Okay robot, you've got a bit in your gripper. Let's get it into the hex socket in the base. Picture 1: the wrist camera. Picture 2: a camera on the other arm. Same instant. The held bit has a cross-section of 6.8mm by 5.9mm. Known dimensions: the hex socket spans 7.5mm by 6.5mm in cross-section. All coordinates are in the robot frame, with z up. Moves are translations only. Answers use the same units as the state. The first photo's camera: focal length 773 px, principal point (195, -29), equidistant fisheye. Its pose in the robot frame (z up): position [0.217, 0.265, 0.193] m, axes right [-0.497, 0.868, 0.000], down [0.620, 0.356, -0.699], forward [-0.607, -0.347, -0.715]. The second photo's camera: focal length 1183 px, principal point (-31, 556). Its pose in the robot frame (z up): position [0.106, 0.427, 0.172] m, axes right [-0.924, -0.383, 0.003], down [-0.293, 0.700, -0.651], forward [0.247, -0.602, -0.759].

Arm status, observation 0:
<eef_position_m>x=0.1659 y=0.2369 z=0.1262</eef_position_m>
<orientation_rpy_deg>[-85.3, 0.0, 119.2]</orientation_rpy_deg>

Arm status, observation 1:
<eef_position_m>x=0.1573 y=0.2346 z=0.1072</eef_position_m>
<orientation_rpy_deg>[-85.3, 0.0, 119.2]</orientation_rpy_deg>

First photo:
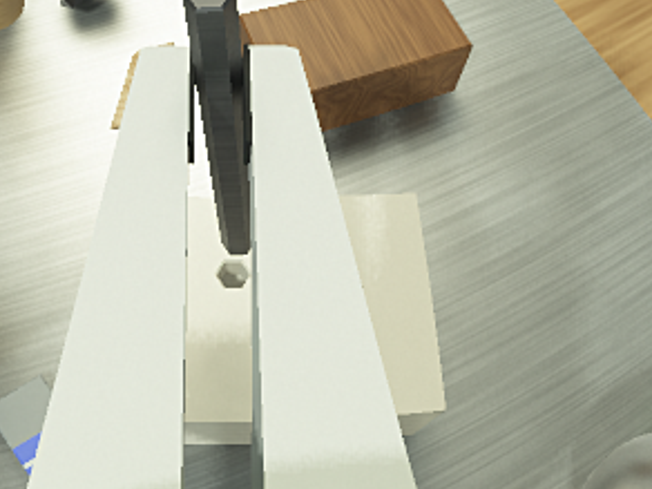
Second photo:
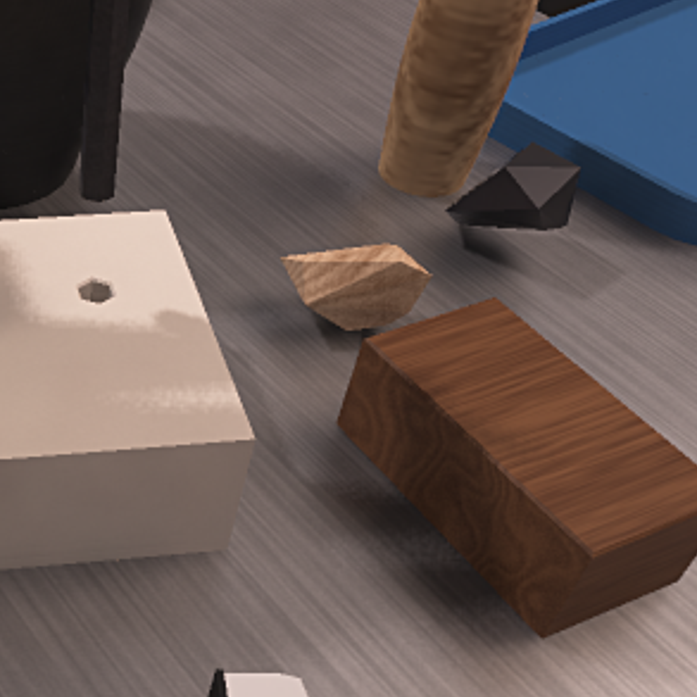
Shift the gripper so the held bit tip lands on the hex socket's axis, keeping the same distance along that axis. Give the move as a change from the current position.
x=-0.0015 y=-0.0009 z=0.0000
